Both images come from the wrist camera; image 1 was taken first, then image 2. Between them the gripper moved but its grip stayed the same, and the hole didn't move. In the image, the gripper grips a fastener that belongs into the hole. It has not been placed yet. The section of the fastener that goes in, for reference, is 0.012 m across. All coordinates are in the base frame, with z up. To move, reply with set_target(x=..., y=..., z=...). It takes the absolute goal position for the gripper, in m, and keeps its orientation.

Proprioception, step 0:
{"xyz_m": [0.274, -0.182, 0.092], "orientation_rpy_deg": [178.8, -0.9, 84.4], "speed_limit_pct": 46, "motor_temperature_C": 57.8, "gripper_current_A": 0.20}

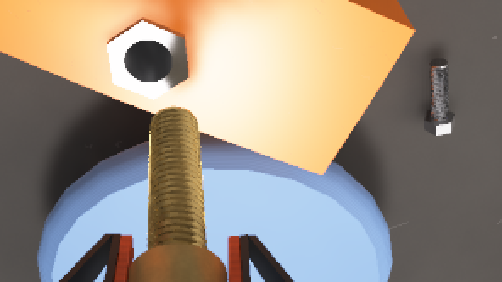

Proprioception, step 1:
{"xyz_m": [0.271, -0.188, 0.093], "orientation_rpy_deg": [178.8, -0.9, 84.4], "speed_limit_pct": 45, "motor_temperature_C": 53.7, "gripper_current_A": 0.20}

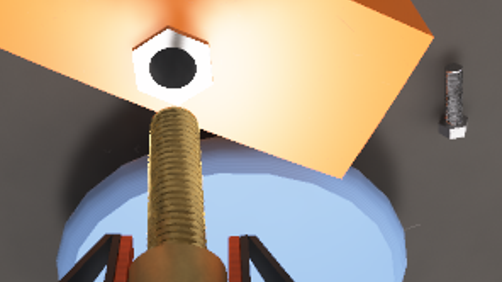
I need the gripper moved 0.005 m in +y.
set_target(x=0.271, y=-0.183, z=0.093)
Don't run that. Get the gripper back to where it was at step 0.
set_target(x=0.274, y=-0.182, z=0.092)
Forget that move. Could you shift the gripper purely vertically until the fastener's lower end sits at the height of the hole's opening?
set_target(x=0.271, y=-0.188, z=0.079)
